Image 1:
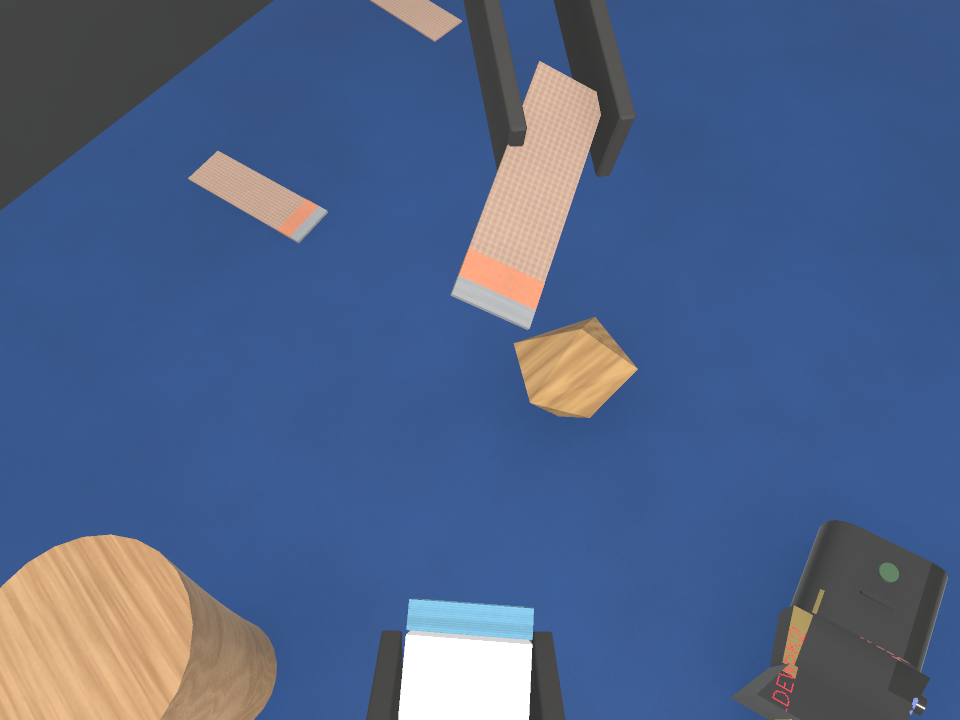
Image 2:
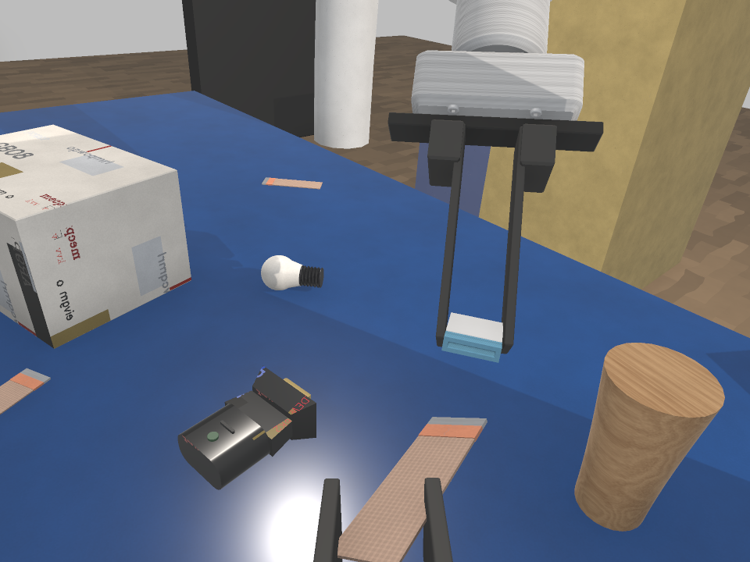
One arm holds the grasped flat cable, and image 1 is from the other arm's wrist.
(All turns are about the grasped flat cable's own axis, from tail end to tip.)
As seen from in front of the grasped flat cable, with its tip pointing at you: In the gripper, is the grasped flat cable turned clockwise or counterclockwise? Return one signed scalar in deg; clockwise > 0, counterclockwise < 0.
15
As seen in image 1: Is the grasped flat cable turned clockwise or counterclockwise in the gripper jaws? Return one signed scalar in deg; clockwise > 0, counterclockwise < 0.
15
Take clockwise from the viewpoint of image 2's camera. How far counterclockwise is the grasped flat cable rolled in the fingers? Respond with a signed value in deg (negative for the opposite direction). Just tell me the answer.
15
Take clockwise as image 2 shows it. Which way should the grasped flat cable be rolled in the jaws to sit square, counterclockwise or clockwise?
clockwise
